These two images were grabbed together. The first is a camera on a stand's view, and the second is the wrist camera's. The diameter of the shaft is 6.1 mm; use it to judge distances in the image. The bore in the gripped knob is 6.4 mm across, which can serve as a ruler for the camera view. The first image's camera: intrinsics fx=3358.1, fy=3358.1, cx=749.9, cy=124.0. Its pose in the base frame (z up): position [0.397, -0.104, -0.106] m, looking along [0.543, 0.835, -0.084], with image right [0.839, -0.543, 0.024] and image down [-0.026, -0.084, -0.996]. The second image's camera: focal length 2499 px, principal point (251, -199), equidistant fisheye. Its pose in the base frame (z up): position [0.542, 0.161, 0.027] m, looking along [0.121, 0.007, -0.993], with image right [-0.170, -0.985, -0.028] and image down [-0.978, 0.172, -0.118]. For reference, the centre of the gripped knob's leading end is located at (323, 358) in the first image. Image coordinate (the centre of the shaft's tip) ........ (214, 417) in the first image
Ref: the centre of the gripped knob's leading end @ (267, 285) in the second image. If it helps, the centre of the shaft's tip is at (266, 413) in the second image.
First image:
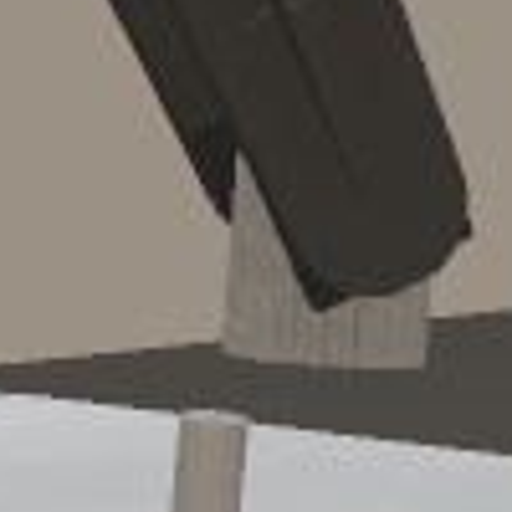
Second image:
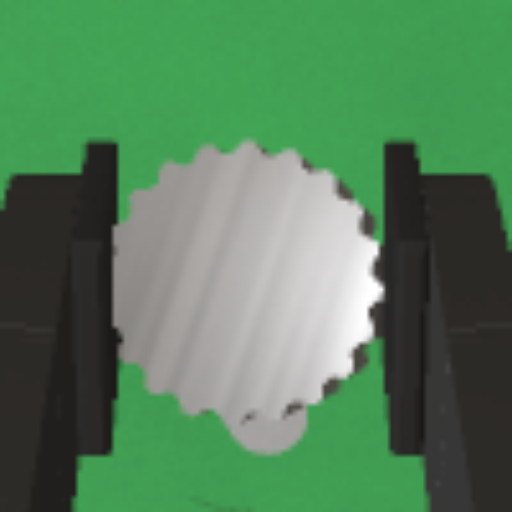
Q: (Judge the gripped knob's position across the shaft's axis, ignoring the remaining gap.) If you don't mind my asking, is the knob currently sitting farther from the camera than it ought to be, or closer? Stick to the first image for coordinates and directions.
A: farther
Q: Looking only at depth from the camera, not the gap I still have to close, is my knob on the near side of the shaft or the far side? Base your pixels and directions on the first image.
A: It's on the far side.
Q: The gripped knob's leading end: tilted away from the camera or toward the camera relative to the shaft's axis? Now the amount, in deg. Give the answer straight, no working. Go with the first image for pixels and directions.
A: Toward, 5°
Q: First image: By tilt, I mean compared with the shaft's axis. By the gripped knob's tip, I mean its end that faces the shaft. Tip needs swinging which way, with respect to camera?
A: Away from the camera.
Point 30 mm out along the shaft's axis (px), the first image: (246, 82)
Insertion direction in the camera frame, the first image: [-0.11, 0.99, 0.08]
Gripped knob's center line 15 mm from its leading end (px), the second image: (247, 283)
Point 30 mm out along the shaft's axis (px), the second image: (270, 436)
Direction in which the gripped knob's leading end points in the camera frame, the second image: [0.09, 0.20, 0.97]
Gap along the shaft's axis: 6 mm
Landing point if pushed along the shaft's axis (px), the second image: (267, 286)
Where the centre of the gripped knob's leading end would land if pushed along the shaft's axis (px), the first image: (317, 420)
